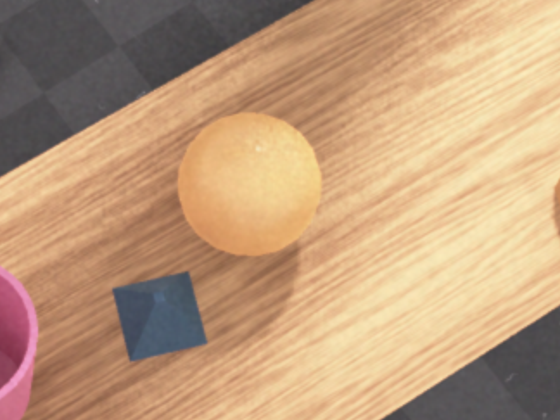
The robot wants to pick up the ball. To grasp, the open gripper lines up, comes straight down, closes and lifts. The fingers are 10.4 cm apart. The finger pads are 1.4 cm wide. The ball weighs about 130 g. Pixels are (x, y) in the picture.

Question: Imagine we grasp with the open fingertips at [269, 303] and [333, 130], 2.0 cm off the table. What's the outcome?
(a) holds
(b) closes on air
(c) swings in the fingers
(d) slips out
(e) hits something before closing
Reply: d
